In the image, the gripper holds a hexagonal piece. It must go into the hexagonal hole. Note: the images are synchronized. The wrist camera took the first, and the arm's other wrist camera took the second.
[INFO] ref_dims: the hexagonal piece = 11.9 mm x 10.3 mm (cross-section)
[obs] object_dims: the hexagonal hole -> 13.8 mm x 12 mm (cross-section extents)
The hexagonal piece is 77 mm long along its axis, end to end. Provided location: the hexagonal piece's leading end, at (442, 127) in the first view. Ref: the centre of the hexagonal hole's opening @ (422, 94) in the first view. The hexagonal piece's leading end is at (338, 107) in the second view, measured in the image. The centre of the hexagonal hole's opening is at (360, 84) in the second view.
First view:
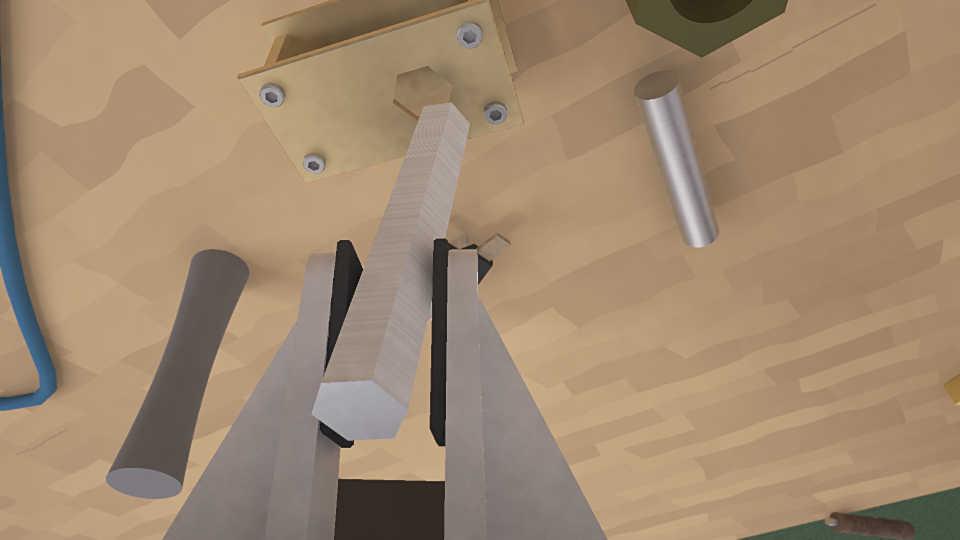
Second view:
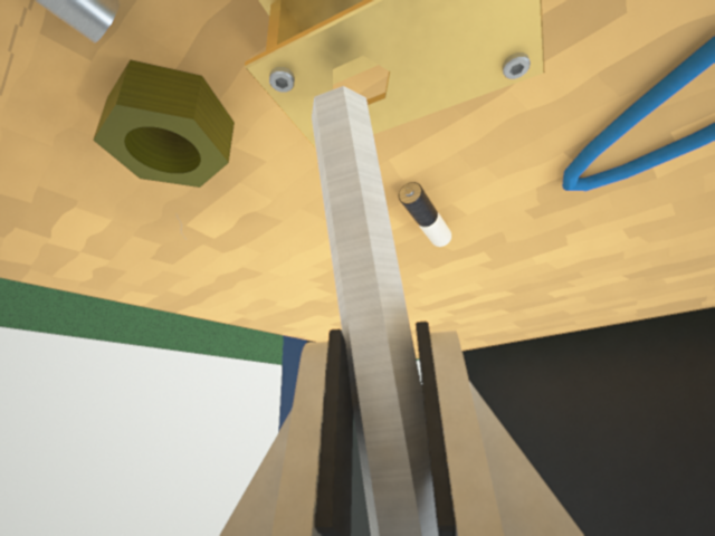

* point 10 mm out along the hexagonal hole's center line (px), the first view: (420, 119)
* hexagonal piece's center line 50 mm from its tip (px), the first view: (400, 272)
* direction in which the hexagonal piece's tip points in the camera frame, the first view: [0.08, -0.61, 0.79]
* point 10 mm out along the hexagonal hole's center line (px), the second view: (361, 119)
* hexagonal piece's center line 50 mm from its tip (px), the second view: (380, 358)
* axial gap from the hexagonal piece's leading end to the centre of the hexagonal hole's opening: 8.7 mm
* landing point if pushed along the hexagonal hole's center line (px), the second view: (338, 77)
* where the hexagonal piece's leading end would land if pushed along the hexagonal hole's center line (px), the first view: (443, 104)
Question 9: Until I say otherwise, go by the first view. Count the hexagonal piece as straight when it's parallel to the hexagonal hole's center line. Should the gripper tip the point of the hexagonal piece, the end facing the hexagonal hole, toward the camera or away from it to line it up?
Toward the camera
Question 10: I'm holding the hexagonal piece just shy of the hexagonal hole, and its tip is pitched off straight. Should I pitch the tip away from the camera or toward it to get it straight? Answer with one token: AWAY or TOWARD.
TOWARD
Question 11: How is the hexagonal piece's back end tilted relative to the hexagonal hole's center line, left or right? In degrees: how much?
left, 7°
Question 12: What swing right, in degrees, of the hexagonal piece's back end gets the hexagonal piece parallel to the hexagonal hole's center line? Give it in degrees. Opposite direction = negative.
7
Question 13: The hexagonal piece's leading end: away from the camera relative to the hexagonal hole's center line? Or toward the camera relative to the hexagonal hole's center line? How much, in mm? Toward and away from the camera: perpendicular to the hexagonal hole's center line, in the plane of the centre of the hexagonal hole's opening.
away, 2.3 mm
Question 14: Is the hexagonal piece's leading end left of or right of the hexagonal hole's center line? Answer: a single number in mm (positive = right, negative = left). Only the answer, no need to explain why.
4.6
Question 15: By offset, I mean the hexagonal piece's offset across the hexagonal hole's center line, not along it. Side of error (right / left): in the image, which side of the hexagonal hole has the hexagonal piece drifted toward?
Right
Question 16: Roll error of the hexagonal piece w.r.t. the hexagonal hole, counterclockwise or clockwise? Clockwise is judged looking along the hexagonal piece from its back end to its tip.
clockwise
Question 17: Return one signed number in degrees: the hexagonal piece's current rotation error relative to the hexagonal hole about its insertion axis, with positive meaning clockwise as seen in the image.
7
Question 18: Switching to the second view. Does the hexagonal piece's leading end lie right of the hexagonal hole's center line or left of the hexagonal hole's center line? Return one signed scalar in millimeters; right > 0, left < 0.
-4.8
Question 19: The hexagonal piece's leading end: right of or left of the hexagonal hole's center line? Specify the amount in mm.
left, 4.8 mm
